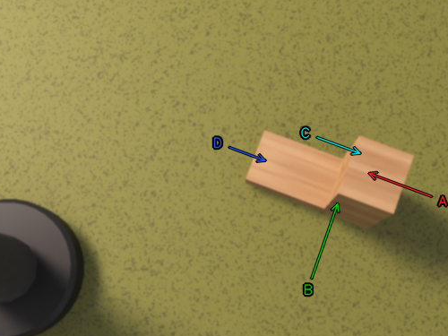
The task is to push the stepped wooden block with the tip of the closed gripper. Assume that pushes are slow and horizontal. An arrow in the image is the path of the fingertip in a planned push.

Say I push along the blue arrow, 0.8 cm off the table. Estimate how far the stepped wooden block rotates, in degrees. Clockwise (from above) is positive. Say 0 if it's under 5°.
0
